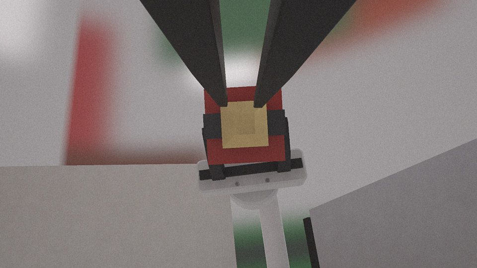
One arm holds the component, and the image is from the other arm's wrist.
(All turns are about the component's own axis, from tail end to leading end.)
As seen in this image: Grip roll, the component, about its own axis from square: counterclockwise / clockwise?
Clockwise
